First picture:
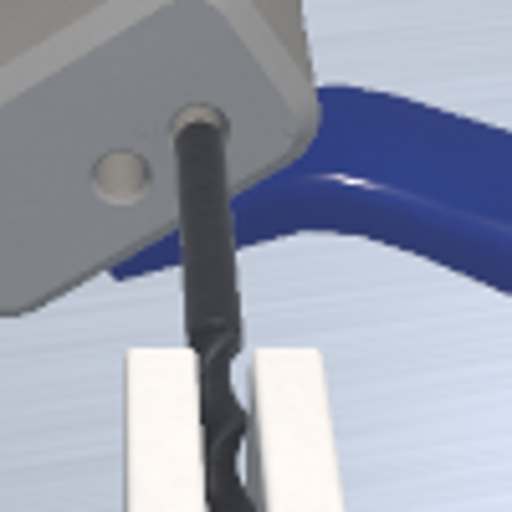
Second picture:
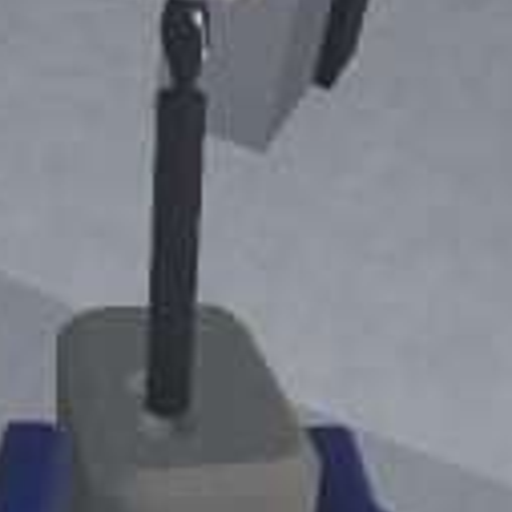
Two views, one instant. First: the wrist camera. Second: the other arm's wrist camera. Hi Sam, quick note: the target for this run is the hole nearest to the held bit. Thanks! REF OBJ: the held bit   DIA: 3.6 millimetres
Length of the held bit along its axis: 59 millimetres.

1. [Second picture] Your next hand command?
It's lined up and straight, so push it straight in.
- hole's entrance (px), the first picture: (198, 131)
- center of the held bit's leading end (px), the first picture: (199, 140)
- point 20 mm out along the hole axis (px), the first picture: (210, 277)
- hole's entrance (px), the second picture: (166, 423)
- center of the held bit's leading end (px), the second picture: (167, 409)
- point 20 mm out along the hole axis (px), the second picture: (177, 193)
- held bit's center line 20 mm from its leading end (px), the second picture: (178, 176)
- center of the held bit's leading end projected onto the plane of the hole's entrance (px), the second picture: (166, 423)
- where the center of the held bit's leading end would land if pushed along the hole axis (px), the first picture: (198, 131)
